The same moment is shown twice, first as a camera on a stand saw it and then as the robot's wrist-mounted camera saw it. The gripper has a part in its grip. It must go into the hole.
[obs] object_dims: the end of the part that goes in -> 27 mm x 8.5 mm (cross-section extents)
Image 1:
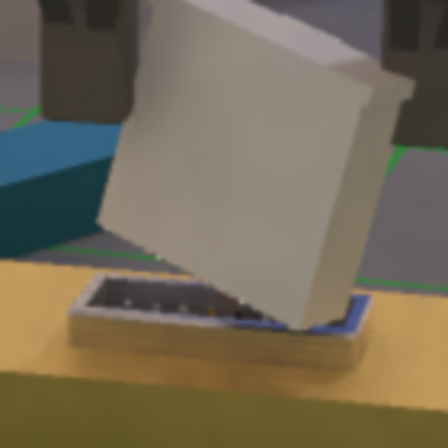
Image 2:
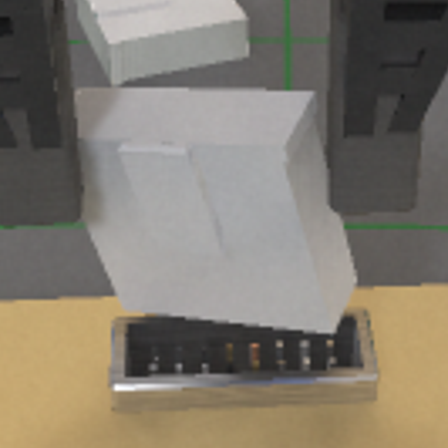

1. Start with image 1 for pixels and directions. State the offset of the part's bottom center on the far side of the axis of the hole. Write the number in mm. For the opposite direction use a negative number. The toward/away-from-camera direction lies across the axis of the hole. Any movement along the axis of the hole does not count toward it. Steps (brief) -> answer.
Image 1: bottom at [218, 271], hole at [221, 302]
Image 2: bottom at [238, 297], hole at [242, 345]
Let g be the gap along the axis, d the offset away from image 1's camera, and s the offset to the right in image 1
s ≈ -0.4 mm
In image 1 it looks 3.1 mm out along the axis: 0.94 g + 0.35 d = 3.1
In image 2 it looks 5.6 mm out along the axis: 0.72 g - 0.67 d - 0.16 s = 5.6
Solving: g = 4.6 mm, d = -3.4 mm
Final answer: -3.4

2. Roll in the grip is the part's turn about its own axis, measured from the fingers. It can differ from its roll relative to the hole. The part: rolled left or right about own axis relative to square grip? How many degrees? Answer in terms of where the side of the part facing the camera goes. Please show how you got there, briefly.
Across its bottom, its midline runs from [121, 220] to [321, 326]
Square in the fingers, that would run from [96, 232] to [341, 311]
So it's rolled about 25° left
Final answer: 25° left

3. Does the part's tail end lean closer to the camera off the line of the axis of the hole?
yes

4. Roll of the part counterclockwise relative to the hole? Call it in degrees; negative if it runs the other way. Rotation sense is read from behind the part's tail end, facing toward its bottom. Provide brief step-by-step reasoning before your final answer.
Across its bottom, its midline runs from [121, 220] to [321, 326]
Matched to the hole, that would run from [96, 232] to [341, 311]
So it's rolled about 25° clockwise
Final answer: -25

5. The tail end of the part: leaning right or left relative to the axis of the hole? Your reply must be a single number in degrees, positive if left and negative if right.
-14

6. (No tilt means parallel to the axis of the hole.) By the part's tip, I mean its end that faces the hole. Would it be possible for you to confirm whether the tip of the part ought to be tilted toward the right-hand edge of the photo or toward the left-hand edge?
It ought to be tilted toward the right-hand edge.

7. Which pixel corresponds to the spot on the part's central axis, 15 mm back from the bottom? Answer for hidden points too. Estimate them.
[255, 139]

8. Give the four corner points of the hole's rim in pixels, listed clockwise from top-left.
[105, 277], [357, 298], [343, 328], [84, 306]

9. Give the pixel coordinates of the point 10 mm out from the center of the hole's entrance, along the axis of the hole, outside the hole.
[223, 211]

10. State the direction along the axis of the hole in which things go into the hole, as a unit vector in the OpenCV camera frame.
[-0.02, 0.98, 0.19]

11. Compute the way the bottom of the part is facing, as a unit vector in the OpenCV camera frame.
[-0.26, 0.94, 0.21]

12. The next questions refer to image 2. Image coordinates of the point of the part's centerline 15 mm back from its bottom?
[204, 200]

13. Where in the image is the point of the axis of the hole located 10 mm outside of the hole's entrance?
[241, 280]

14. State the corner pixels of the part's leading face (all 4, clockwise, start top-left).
[153, 263], [358, 282], [334, 336], [124, 312]

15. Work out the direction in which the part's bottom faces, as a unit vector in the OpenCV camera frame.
[0.27, 0.69, 0.67]

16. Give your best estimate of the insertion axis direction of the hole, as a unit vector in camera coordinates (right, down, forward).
[0.03, 0.74, 0.67]

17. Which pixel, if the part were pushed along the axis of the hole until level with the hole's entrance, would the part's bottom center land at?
[239, 326]

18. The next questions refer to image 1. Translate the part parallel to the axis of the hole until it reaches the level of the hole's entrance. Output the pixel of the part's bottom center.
[217, 313]
